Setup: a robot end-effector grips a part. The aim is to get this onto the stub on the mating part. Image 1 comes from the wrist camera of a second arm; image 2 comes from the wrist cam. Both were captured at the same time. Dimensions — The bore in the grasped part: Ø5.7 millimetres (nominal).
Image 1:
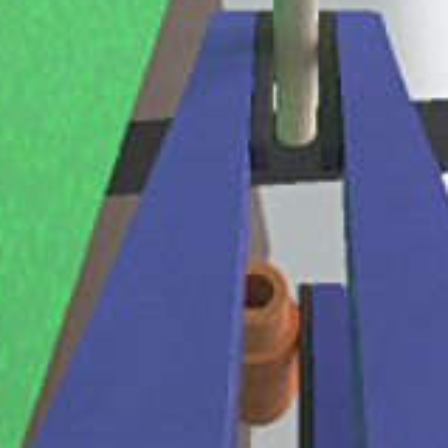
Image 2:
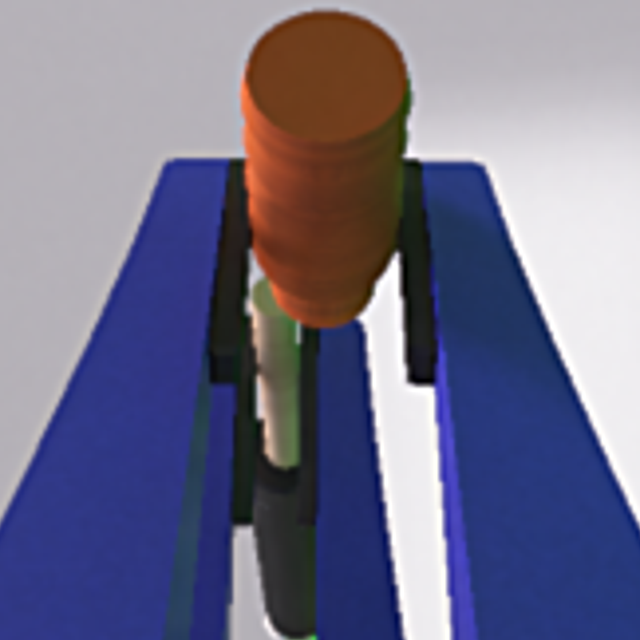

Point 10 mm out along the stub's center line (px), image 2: (270, 252)
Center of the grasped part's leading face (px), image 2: (324, 280)

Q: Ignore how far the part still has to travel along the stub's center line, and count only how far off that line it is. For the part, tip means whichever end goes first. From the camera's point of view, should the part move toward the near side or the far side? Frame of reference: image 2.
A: Toward the far side.

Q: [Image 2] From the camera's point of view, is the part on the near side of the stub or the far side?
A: The near side.
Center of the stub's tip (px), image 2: (273, 295)
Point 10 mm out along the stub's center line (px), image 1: (295, 172)
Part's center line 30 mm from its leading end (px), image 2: (326, 98)
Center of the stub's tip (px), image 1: (295, 129)
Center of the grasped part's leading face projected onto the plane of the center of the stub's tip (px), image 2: (325, 384)
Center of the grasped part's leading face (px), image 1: (254, 291)

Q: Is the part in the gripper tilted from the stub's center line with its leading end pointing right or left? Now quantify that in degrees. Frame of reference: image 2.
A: Left, 1°
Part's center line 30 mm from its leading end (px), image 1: (257, 380)
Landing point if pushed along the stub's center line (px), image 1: (249, 198)
